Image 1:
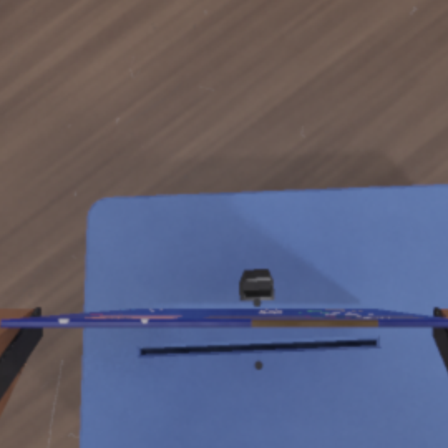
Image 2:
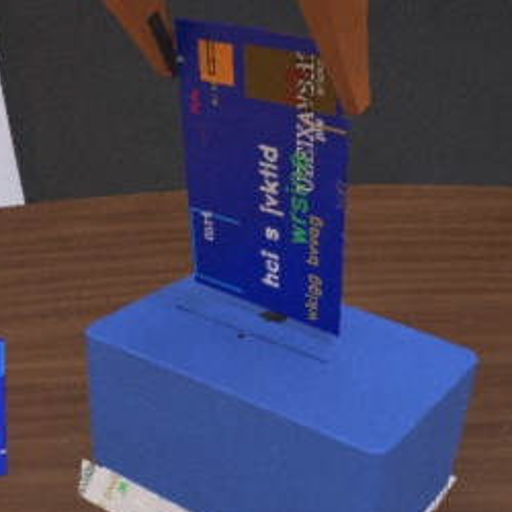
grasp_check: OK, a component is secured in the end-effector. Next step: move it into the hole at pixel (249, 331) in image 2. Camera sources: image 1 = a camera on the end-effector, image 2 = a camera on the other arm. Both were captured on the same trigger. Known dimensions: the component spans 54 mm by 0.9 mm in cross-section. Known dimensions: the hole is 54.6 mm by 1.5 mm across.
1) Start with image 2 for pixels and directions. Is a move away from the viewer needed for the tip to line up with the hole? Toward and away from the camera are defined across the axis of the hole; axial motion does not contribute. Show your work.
Tip at (263, 307), hole at (249, 331)
Gap along the axis ≈ 5.3 mm
Pushed straight in, it lands at (262, 322)
Its miss has a component of 9.8 px away from the viewer
Scale that way ≈ 1.49 px/mm
Offset = 9.8 / 1.49 = 6.6 mm
=> No
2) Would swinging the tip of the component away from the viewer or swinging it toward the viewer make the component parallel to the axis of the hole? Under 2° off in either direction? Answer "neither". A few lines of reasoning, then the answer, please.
If it were straight, the component would be seen about 64° from end-on
It's seen about 57° from end-on
Its rear end leans 64 - 57 = 7° toward the viewer, so its tip points away from the viewer
=> Toward
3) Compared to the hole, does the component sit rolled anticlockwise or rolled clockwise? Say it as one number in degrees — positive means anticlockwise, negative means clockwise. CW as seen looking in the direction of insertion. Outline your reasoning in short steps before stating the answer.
Across its tip, its midline runs from (198, 282) to (334, 335)
Matched to the hole, that would run from (196, 283) to (336, 333)
So it's rolled about 2° clockwise
=> -2
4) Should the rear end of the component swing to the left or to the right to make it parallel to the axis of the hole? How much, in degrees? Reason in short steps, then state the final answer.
Tip at (263, 307)
50 mm back along its center line: (259, 155)
If it were straight, that would be at (274, 147)
The difference has a component of 14.7 px to the left
At about 3.67 px/mm, that's 14.7 / 3.67 = 4.0 mm
Its rear end leans asin(4.0 / 50) = 5° that way, so its tip points to the right
=> Right, 5°
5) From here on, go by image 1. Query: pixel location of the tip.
(254, 310)
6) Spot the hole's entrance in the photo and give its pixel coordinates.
(258, 346)
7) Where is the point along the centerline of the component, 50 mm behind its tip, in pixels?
(244, 316)
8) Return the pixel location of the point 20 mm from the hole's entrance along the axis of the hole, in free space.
(254, 337)
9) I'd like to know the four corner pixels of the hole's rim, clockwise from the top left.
(143, 347), (373, 338), (373, 345), (143, 354)
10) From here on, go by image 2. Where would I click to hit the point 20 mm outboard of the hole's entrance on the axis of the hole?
(252, 270)
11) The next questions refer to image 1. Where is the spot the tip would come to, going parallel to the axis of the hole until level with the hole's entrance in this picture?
(255, 313)
